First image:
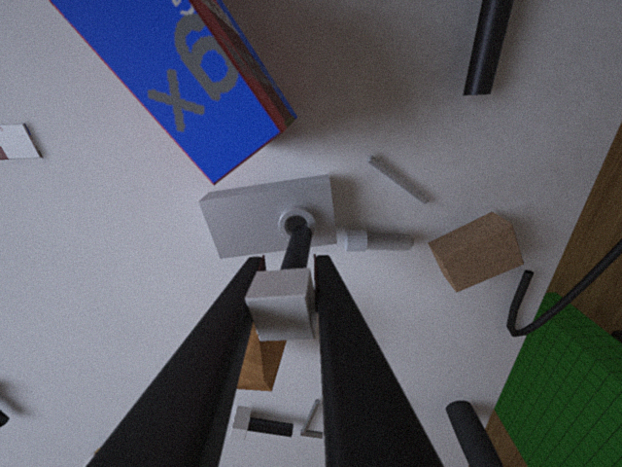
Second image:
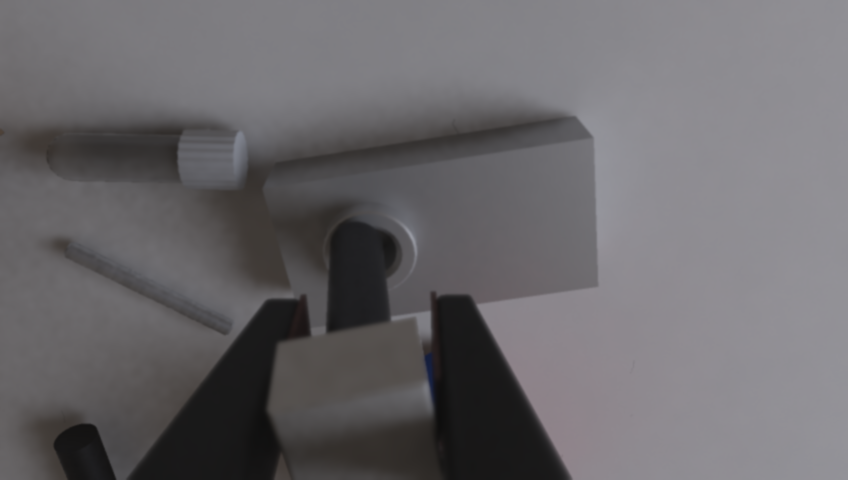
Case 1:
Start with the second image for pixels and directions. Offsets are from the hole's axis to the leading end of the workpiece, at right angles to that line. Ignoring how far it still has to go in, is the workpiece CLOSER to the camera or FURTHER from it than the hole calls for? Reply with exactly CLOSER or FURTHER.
CLOSER
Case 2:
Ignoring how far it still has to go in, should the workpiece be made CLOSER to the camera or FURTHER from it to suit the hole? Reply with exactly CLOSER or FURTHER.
FURTHER
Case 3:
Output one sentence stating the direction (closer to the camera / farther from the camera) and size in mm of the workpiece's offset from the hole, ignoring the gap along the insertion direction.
The workpiece is 2.9 mm closer to the camera.
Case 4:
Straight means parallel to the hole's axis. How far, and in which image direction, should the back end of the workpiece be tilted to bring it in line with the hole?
4.5° to the left
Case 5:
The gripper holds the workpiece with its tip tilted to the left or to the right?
The tip is tilted to the left.
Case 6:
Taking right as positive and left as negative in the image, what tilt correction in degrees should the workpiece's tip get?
4.5°
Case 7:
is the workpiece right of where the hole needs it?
no
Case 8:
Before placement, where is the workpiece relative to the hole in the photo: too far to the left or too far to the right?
It's too far to the left.
